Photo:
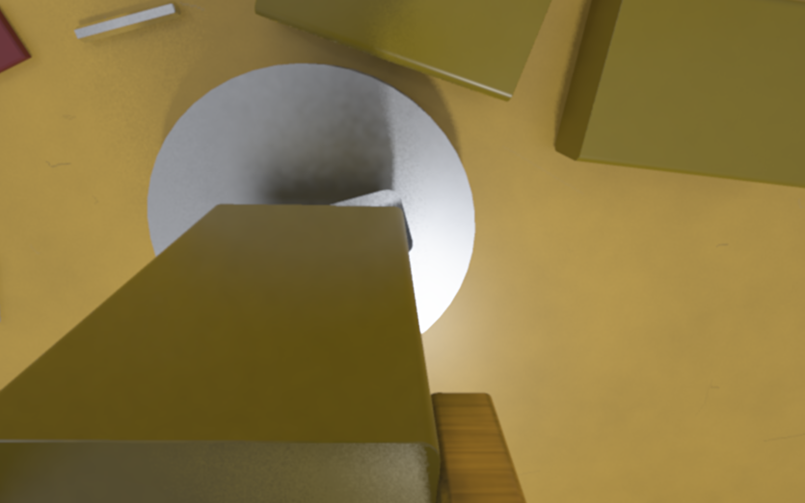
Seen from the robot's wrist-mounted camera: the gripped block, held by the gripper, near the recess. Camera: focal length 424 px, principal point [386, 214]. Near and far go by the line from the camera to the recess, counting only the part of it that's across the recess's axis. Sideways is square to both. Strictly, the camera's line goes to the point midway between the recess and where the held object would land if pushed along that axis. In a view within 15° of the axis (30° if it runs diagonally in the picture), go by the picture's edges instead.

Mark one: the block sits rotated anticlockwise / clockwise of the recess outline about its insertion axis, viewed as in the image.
clockwise
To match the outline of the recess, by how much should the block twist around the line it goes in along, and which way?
Anticlockwise, 17°.
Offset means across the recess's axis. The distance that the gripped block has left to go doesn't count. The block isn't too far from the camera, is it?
No, it isn't.
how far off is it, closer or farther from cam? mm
closer, 8.4 mm
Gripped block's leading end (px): [309, 238]
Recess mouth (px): [324, 242]
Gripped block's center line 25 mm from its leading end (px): [293, 277]
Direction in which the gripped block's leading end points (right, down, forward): [-0.01, -0.34, 0.94]
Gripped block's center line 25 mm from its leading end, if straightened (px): [293, 277]
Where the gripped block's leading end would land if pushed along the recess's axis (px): [318, 216]
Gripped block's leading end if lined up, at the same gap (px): [316, 267]
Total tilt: 0°
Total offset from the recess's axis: 9.8 mm
